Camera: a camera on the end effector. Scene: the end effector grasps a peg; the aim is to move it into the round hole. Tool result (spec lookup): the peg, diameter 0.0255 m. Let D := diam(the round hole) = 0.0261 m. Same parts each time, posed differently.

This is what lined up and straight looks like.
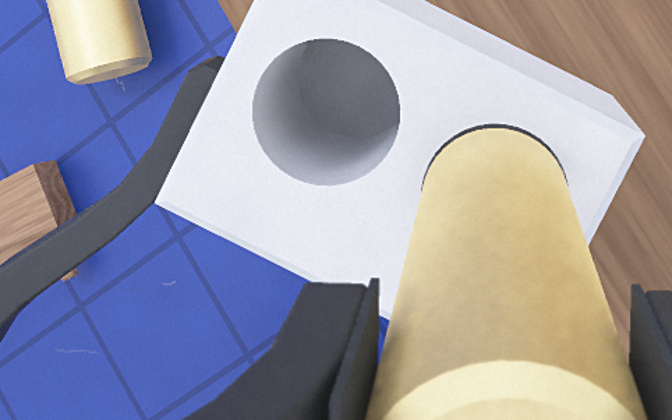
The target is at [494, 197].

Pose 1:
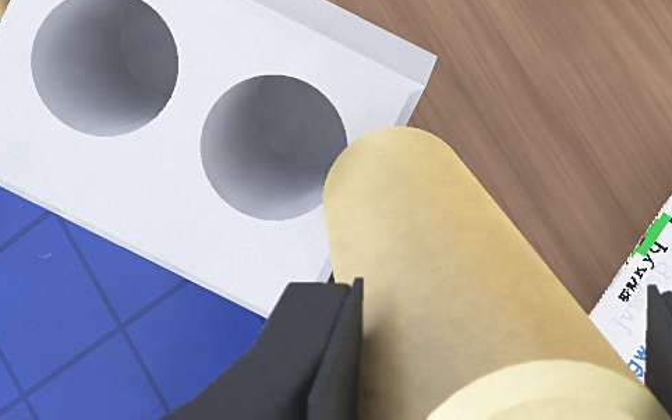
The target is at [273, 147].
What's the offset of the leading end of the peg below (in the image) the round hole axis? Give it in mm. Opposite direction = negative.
7.9
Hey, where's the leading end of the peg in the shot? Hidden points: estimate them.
[395, 196]
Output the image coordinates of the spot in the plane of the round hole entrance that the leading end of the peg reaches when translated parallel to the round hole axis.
[397, 192]
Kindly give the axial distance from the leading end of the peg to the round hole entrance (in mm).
2.9

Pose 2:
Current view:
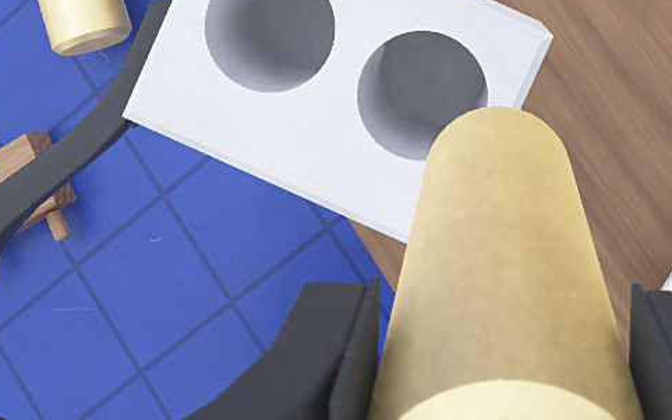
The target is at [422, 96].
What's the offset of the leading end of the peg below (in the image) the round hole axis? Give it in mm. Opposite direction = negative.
10.6
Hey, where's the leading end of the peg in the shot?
[497, 175]
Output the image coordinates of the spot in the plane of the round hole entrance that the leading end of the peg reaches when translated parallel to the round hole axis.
[496, 149]
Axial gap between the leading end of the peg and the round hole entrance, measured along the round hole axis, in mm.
Can't tell exactly when looking along the axis: probably 14 to 36 mm. A look from the side would settle it.

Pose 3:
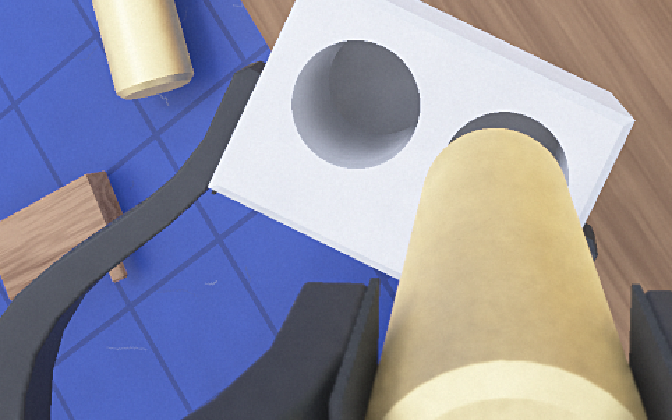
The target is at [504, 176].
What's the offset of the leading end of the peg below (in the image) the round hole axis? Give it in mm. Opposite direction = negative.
-1.5
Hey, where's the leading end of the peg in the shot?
[494, 198]
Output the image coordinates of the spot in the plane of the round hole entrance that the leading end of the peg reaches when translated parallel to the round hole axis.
[496, 168]
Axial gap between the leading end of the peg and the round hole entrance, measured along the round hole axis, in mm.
Can't tell exactly when looking along the axis: probably 16 to 38 mm. A look from the side would settle it.
